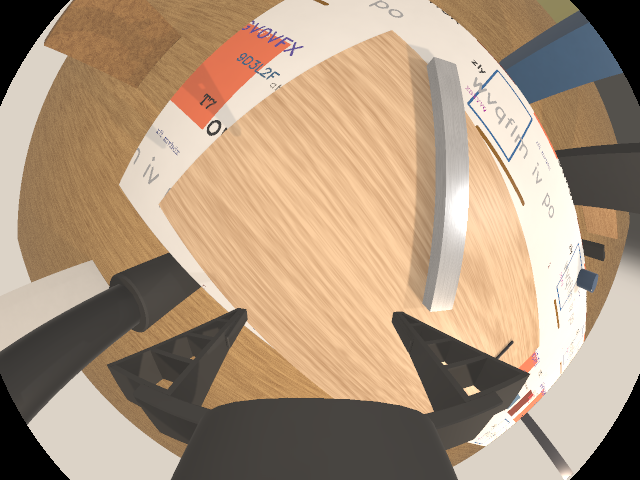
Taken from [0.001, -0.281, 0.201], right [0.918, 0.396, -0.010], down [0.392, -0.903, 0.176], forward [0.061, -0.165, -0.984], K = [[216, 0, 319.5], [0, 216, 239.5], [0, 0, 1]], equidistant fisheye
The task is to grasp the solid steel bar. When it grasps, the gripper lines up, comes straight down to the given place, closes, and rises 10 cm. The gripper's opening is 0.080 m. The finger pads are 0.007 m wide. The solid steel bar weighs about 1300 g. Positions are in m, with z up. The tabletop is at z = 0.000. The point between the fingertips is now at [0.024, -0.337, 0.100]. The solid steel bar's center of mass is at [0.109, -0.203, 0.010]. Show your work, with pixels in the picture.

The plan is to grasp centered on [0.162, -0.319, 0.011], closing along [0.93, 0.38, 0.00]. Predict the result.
Open fingertips: [411, 301] and [470, 296]
Their height above the table: 0.011 m
Way in: clear.
The fingers overlap it by 0.010 m from their tips.
Width at the pads: 0.028 m
Once gripped, the pads press on it head-on.
Weight: about 1300 g
Center of mass: [452, 178], 0.127 m horizontally from the middle of where it's gripped
That's more twist than the pads can resist.
Answer: It swings in the fingers, since they grip too far from its center of mass.
